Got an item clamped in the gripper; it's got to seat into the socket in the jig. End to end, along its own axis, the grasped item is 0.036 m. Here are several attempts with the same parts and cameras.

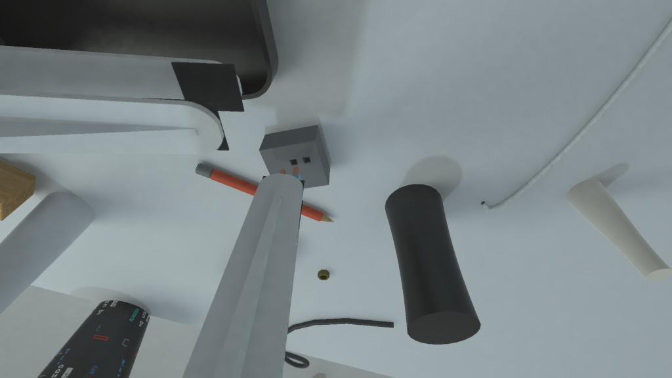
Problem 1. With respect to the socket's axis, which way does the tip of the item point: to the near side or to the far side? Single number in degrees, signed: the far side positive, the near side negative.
0
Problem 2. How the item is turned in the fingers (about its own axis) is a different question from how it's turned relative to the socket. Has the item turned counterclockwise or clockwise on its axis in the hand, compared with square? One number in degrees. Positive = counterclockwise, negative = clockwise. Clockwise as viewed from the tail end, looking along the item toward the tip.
21
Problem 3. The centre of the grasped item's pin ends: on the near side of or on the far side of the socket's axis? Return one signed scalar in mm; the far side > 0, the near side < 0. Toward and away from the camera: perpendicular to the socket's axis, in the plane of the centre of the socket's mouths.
-0.7
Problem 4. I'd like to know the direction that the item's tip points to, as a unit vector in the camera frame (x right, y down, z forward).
[0.03, -0.65, 0.76]

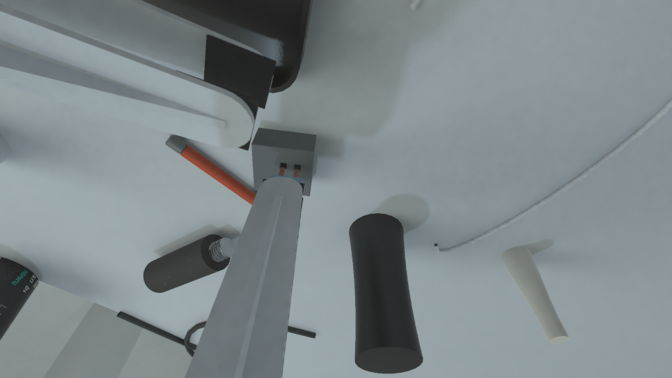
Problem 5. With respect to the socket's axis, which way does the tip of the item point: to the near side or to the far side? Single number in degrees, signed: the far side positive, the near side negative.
0
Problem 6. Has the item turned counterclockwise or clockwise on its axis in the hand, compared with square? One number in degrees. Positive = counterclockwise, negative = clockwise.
0
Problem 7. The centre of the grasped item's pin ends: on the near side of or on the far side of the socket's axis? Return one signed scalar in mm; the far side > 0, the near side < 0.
0.0
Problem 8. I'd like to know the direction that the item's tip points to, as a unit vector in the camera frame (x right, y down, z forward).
[0.03, -0.65, 0.76]

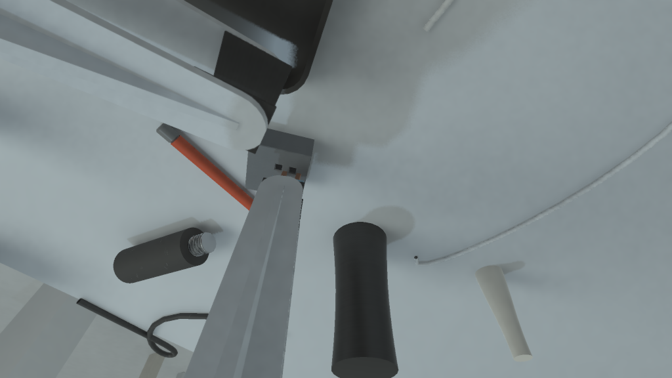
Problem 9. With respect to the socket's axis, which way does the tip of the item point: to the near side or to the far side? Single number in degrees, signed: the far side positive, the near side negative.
5
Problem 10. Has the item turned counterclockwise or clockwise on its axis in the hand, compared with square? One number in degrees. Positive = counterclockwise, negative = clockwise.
0
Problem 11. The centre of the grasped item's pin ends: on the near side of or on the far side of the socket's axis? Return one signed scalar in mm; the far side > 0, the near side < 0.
1.8
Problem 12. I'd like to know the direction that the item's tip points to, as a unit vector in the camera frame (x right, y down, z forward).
[0.09, -0.56, 0.82]

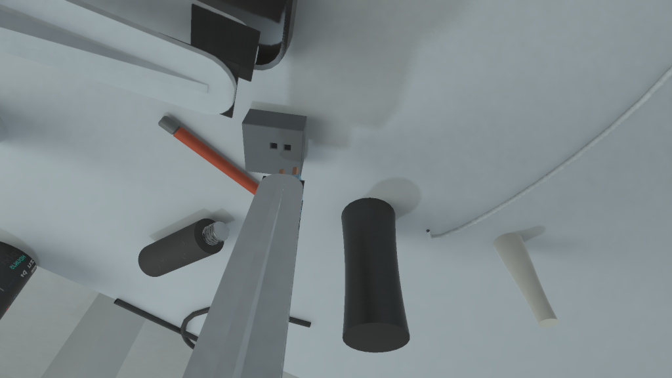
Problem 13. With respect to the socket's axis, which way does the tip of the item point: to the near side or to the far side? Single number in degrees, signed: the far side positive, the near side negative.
0
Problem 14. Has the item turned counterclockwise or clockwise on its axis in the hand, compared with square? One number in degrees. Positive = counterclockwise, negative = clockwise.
18
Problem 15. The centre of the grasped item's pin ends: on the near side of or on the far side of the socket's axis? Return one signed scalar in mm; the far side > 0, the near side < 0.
5.0
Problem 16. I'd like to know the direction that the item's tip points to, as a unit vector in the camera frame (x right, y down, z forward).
[0.00, -0.66, 0.75]

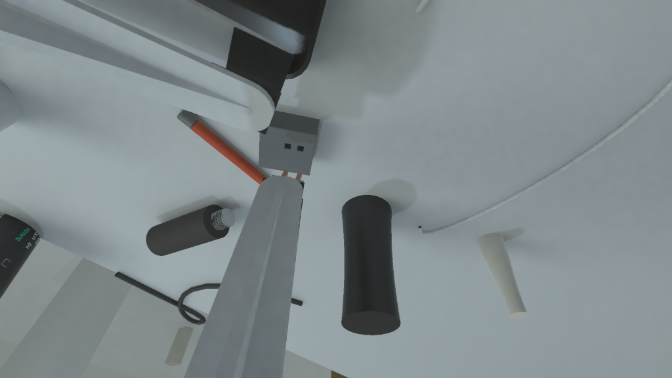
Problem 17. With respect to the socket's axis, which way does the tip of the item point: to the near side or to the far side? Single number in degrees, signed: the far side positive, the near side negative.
8
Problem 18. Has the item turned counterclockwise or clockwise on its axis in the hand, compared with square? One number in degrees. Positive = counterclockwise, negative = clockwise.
0
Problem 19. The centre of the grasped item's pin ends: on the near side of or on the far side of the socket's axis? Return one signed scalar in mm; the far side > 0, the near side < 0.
0.2
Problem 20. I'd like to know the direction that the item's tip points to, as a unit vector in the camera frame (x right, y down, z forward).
[0.13, -0.57, 0.81]

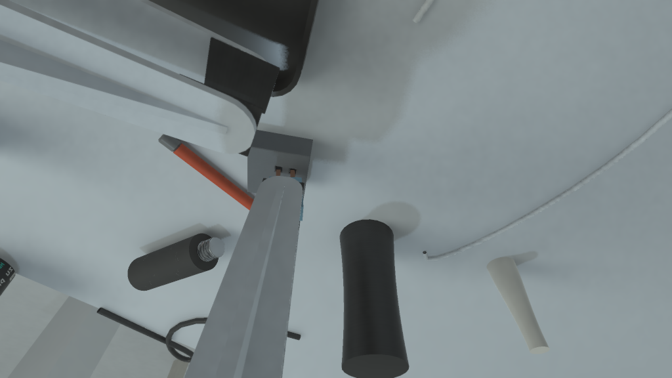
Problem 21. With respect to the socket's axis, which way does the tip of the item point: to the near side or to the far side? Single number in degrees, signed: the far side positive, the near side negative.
5
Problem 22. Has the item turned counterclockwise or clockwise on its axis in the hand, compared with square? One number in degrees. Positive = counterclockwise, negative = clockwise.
0
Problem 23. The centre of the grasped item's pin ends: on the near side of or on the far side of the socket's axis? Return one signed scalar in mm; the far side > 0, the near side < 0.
-0.1
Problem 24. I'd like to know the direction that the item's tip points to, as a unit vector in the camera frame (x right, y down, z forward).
[-0.12, -0.61, 0.78]

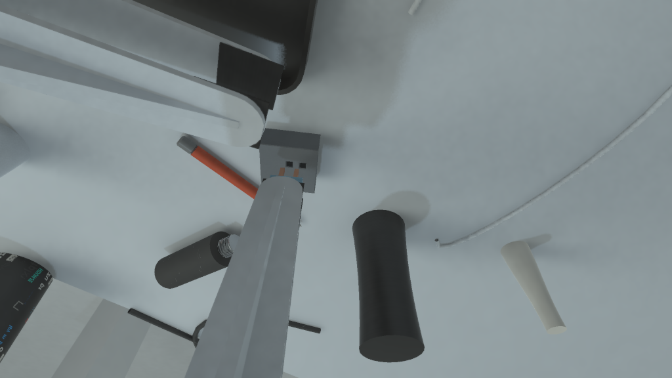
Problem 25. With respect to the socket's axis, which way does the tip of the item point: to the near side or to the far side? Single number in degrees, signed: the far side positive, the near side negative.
0
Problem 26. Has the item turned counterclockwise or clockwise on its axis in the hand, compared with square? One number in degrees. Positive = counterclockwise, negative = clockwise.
2
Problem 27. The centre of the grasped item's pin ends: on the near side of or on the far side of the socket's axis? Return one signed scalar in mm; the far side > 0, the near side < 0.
-3.5
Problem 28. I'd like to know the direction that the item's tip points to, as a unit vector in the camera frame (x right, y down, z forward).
[0.03, -0.65, 0.76]

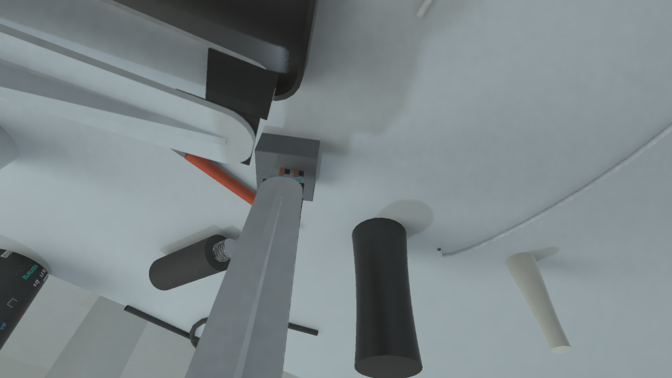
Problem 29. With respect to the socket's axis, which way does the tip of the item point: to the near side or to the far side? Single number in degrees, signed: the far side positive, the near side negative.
2
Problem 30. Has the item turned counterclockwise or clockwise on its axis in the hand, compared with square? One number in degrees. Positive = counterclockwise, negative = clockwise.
1
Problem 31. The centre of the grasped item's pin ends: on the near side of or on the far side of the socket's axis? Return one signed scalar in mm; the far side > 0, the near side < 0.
-1.7
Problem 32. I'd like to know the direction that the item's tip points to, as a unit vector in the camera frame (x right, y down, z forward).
[0.03, -0.65, 0.76]
